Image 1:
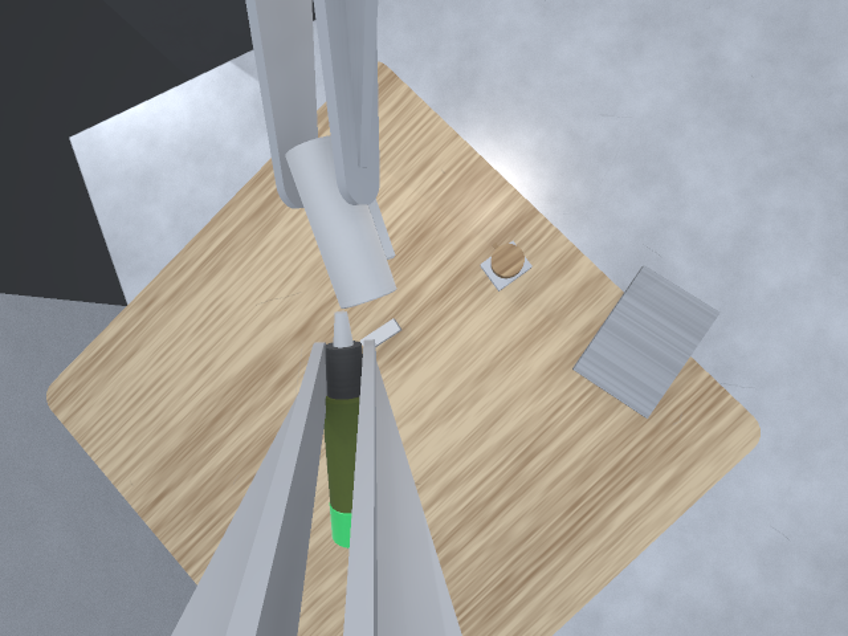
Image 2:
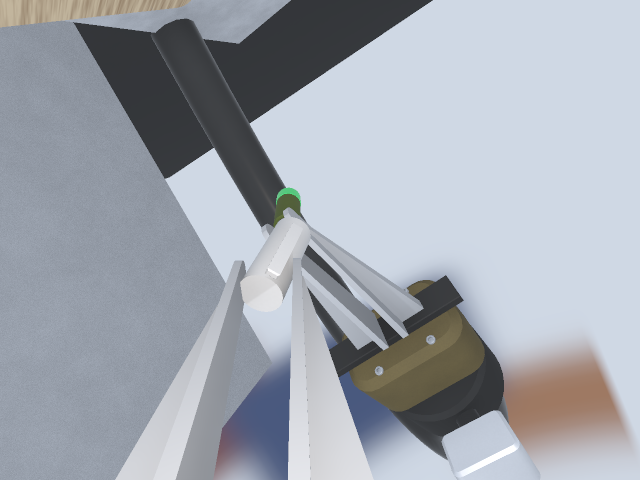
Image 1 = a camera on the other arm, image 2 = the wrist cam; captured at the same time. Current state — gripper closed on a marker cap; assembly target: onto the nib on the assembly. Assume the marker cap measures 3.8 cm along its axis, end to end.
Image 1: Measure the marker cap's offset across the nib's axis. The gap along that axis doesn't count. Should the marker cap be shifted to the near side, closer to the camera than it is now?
Yes

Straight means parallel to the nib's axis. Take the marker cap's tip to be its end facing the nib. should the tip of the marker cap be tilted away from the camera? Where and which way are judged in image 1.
yes

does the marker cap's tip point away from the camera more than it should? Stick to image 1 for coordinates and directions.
no

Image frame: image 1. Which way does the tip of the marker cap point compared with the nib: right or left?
Right

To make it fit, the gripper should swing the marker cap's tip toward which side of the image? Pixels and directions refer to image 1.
Left

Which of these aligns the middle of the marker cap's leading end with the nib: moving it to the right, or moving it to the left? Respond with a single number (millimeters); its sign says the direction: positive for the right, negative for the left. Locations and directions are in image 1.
-7

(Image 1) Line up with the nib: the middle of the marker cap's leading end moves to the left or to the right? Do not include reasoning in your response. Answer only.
Left

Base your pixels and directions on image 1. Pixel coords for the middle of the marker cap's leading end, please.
[369, 299]

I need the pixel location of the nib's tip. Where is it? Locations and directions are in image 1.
[340, 312]

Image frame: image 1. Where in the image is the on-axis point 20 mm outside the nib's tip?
[334, 226]

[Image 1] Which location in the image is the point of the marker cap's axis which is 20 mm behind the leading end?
[341, 220]

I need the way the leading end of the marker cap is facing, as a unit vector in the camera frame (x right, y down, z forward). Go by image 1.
[0.32, 0.94, 0.14]

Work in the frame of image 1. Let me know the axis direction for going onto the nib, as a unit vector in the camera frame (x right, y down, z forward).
[0.04, 0.98, 0.20]

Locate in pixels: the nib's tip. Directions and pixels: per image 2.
[286, 246]

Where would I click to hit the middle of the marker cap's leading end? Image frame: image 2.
[293, 233]

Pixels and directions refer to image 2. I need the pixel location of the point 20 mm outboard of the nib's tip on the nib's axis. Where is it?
[284, 271]

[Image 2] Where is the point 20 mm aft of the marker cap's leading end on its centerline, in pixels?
[277, 261]

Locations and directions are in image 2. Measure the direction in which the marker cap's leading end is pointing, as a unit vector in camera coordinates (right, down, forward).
[0.21, -0.52, 0.83]

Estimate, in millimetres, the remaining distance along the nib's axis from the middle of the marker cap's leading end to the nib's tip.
2 mm

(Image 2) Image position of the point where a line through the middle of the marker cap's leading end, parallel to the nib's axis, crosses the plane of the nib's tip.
[293, 230]

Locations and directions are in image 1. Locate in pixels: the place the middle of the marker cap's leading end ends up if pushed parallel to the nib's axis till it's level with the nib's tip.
[369, 307]
